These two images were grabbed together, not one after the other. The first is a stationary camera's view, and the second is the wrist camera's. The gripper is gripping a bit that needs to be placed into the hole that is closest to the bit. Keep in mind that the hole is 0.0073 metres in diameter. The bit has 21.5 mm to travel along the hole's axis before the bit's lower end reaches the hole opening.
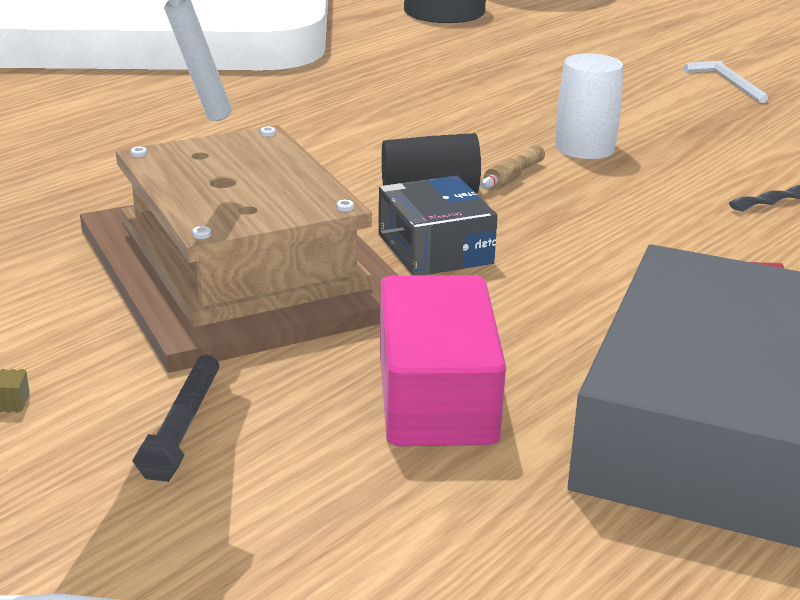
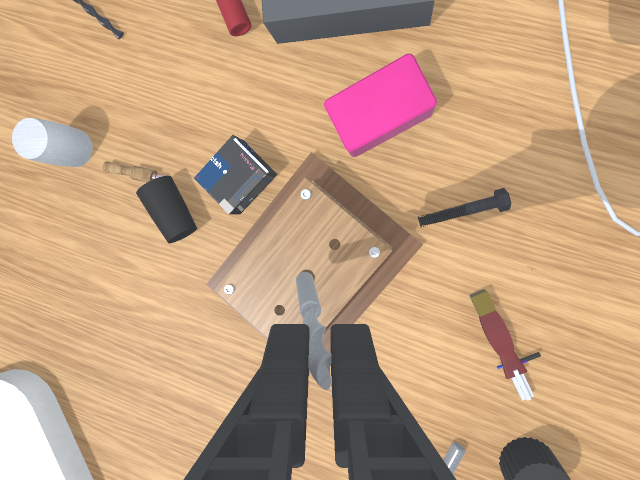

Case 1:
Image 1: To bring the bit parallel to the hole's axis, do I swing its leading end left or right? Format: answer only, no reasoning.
Left

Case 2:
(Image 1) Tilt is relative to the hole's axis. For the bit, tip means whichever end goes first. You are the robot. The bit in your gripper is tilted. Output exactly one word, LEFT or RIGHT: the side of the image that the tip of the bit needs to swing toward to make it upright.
LEFT

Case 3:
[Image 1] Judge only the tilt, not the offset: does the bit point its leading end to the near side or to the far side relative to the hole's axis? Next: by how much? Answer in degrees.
Far side, 8°

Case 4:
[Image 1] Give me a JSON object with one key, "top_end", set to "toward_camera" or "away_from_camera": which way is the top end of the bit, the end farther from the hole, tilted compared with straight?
{"top_end": "toward_camera"}

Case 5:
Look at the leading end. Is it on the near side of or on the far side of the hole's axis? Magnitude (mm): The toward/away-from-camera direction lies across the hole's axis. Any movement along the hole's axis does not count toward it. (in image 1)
Near side, 4.1 mm

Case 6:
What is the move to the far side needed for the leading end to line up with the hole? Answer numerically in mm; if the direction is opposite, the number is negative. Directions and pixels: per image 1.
4.1
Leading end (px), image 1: (220, 115)
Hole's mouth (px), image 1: (222, 182)
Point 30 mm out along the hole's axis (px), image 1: (217, 79)
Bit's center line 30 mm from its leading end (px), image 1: (182, 16)
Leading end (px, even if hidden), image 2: (304, 279)
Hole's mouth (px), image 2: (306, 277)
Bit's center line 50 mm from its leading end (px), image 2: (314, 331)
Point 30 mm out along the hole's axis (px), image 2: (291, 288)
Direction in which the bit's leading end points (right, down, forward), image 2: [-0.10, -0.22, 0.97]
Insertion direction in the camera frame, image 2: [0.17, -0.06, 0.98]
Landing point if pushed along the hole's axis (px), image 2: (314, 272)
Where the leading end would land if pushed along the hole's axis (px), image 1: (224, 188)
